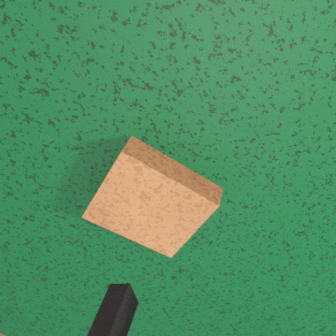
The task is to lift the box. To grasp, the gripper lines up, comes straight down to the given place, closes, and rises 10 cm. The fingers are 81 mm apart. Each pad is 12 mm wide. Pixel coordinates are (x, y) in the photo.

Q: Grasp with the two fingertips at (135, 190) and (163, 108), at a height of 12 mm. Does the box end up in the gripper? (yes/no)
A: no
